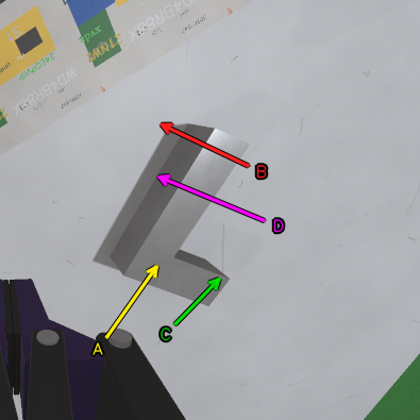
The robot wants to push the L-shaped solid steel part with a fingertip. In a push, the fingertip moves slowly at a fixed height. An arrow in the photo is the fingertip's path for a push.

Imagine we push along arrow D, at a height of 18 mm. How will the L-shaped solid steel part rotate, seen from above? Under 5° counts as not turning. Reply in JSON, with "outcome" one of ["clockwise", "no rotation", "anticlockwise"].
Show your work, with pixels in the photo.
The push goes from (263, 220) to (159, 177).
In the photo, it goes mostly left.
The center of mass is at (173, 228). Projected to the push's height, it's at (177, 231).
The push's line passes above the center of mass.
Pushing left, above the center of mass, turns it counterclockwise.
Answer: {"outcome": "anticlockwise"}
